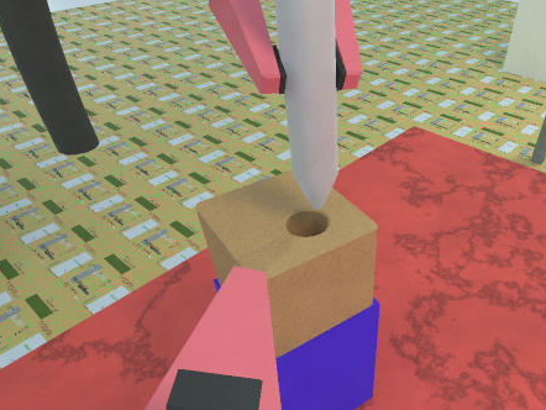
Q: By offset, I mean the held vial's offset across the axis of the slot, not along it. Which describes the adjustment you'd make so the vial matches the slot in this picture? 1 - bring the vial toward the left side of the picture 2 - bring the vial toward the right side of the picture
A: 1

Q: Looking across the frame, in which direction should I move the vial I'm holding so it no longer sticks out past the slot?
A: To the left.

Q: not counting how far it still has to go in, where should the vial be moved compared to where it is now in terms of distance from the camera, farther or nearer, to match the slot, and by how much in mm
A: nearer, 2.4 mm

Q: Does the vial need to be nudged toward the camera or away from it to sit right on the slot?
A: Toward it

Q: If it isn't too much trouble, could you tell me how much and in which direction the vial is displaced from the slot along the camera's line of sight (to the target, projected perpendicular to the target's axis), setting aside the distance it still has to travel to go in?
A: 2.4 mm away from the camera
